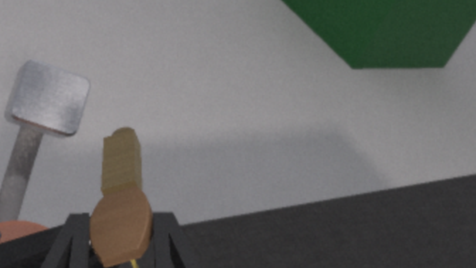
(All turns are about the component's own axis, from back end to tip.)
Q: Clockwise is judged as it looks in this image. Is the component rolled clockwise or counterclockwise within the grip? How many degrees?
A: 18° counterclockwise
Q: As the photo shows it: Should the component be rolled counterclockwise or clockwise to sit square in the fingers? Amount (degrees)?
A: 18° clockwise
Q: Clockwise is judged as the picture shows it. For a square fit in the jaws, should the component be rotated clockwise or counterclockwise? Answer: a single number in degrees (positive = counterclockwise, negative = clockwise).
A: -18
